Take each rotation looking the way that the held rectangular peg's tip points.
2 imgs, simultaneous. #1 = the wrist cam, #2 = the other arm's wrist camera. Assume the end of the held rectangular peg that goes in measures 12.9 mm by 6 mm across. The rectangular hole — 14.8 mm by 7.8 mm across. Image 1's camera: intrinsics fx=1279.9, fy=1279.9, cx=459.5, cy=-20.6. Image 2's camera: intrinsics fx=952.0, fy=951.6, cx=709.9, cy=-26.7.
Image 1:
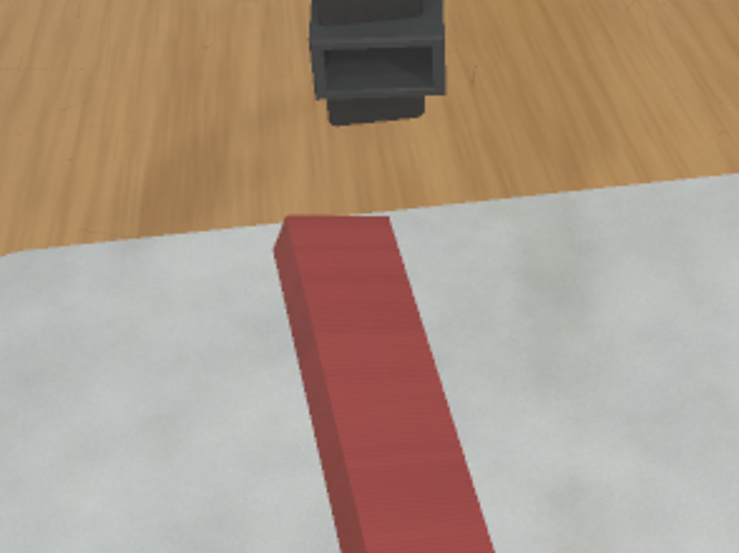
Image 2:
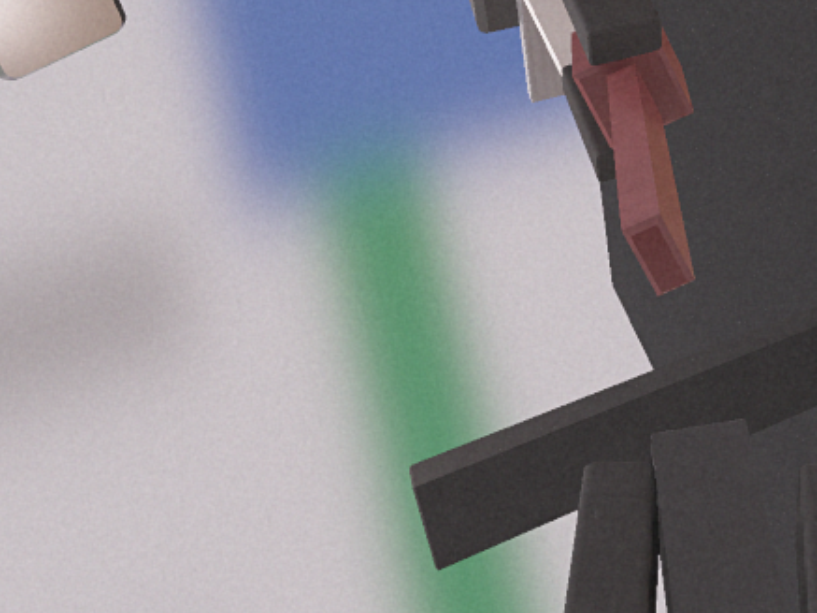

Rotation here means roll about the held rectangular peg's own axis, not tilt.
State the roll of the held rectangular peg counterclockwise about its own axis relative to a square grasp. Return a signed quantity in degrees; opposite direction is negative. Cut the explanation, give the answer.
-21.6

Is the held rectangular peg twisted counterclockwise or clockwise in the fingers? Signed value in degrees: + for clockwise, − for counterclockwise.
21.6
